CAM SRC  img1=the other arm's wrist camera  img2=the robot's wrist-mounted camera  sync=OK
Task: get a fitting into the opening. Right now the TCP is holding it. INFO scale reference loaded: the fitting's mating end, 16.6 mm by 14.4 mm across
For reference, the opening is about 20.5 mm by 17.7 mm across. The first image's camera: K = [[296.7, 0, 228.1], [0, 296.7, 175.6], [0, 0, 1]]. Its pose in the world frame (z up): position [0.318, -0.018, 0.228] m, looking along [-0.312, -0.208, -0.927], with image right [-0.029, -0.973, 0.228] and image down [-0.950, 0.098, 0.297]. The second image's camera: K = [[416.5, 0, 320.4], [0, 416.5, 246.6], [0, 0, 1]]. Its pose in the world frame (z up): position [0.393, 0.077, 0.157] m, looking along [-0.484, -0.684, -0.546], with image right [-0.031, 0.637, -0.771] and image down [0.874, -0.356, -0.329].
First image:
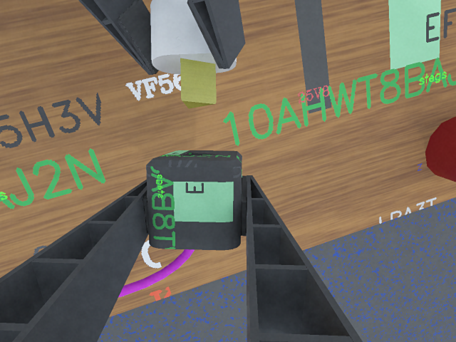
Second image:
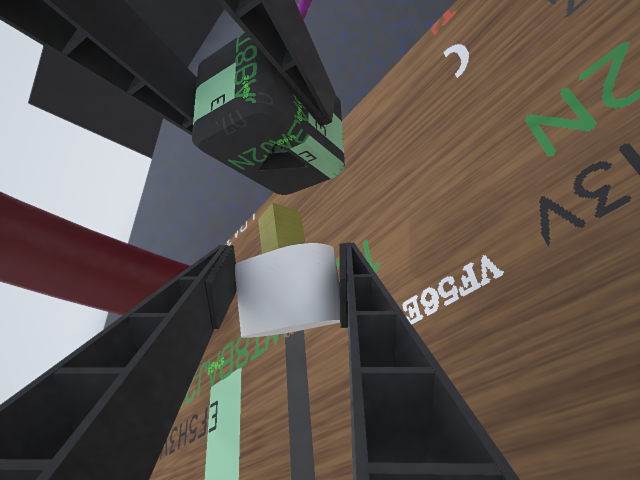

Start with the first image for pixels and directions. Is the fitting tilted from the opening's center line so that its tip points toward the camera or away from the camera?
Toward

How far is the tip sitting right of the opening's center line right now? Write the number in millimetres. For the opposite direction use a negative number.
-0.6

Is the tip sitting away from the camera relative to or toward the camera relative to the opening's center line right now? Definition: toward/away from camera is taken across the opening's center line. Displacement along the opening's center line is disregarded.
Toward

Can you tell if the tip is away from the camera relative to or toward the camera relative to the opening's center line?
Toward

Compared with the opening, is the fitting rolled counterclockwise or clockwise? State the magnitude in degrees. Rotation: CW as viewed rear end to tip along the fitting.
0 degrees

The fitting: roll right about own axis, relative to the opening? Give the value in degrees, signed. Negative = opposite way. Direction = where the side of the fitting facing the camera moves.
0
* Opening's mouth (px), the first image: (197, 154)
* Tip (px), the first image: (195, 104)
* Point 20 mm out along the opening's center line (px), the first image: (196, 111)
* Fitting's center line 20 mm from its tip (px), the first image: (194, 60)
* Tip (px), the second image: (277, 211)
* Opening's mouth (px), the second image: (281, 161)
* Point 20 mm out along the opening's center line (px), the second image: (281, 206)
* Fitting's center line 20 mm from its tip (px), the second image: (283, 263)
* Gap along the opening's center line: 22.8 mm
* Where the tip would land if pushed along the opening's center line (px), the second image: (277, 158)
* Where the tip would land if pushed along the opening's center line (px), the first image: (195, 154)

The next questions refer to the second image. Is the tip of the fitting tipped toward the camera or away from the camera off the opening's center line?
Toward

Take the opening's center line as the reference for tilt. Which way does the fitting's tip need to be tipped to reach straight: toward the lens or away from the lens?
Away from the lens, by 5°.
